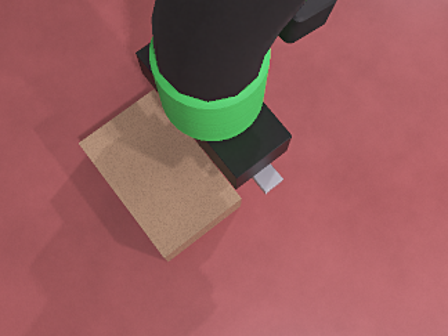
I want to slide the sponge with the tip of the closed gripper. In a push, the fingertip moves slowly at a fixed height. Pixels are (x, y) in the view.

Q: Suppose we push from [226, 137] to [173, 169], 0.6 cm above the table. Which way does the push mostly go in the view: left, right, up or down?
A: left

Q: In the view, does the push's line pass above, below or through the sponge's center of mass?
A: Through it

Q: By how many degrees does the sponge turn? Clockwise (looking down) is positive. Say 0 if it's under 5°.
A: 0
